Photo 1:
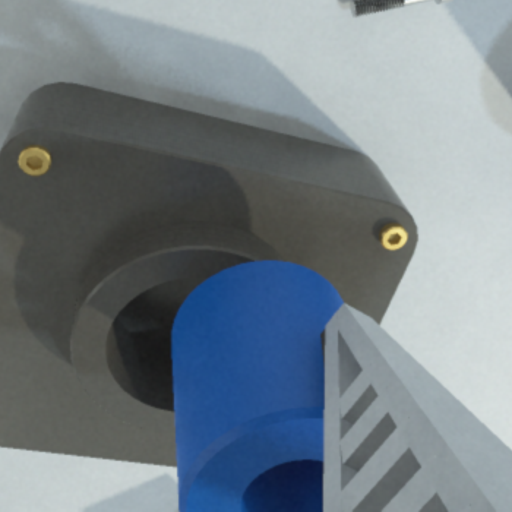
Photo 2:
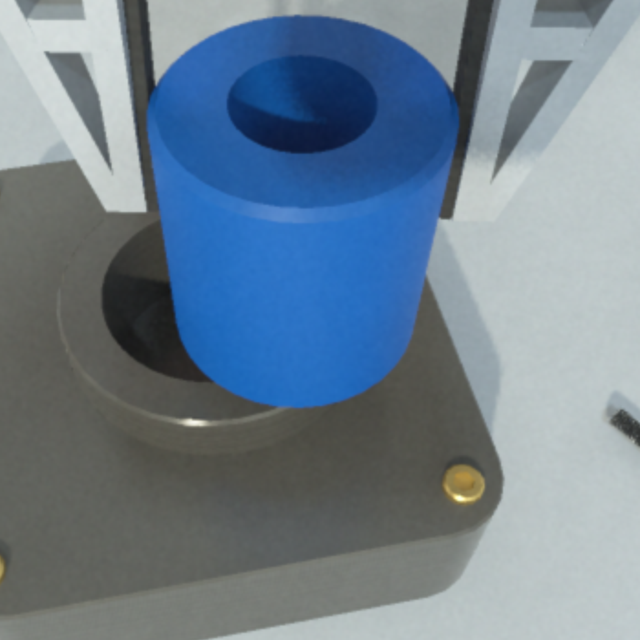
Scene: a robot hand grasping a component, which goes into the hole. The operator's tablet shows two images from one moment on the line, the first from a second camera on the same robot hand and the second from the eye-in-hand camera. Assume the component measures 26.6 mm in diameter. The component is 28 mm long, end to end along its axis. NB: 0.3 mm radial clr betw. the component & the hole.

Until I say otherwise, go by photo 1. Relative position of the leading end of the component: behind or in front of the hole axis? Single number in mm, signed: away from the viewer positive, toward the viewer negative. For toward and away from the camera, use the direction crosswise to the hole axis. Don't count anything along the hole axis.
-4.4
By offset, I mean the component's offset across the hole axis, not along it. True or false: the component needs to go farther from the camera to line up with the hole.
True
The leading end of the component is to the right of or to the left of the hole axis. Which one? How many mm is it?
10.6 mm right
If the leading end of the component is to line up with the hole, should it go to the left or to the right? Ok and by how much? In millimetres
10.6 mm left
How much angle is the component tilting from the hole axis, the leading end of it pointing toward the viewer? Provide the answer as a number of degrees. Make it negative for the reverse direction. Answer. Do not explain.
0
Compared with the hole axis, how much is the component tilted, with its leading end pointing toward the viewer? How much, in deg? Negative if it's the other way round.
0
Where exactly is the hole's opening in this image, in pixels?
(192, 348)
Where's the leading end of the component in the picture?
(260, 334)
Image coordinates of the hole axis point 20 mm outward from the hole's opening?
(201, 451)
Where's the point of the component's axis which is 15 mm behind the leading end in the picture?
(277, 411)
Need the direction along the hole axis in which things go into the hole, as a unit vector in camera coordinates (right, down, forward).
[-0.12, -0.43, 0.89]
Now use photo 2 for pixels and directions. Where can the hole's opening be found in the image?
(213, 288)
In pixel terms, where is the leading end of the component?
(294, 305)
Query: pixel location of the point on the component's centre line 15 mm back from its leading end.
(298, 211)
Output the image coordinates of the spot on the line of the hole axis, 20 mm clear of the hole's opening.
(202, 163)
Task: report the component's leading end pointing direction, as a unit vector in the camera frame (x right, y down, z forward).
[0.02, 0.58, 0.82]
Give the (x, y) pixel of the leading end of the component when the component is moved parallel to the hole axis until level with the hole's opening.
(293, 329)
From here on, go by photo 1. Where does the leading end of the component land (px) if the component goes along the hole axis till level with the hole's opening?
(256, 315)
